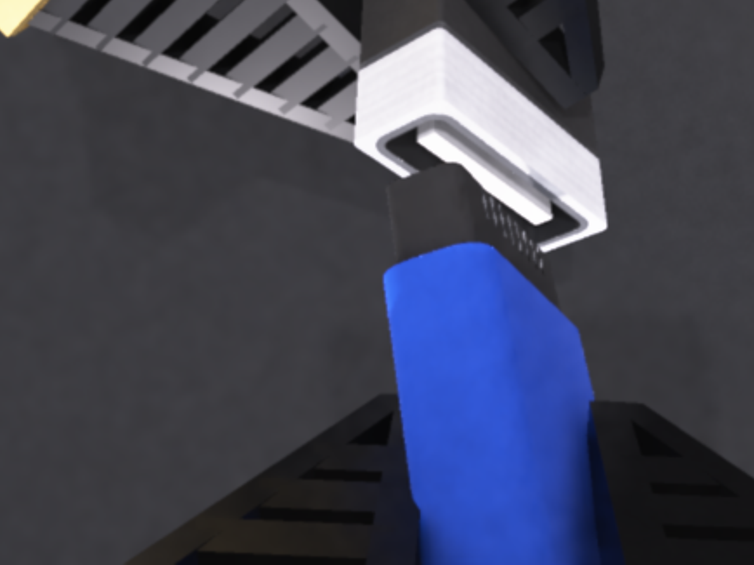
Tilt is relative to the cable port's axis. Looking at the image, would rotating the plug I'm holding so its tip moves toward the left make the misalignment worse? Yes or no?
Yes

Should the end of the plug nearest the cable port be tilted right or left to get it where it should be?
right

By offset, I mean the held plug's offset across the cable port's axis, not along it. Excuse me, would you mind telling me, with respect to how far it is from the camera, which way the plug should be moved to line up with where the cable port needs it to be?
Farther from the camera

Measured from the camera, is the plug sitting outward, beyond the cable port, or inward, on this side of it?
Inward

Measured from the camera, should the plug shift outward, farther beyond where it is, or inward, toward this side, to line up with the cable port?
Outward

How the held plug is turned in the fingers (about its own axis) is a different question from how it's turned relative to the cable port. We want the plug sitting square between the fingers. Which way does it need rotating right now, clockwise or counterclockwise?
It needs rotating clockwise, by 22°.

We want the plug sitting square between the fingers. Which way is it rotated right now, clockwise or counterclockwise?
Right now it's rotated counterclockwise, by 22°.

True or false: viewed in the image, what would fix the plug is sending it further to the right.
True

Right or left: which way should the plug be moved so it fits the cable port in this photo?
right

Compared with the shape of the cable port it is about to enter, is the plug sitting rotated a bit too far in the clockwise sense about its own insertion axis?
Yes

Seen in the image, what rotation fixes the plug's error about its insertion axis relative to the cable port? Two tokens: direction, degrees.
anticlockwise 15

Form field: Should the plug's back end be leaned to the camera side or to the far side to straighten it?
The back end should be leaned 5° to the camera side.

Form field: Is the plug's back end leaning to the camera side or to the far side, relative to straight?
The back end leans 5° to the far side.

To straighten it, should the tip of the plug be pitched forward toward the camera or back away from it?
The tip should be pitched back away from the camera.
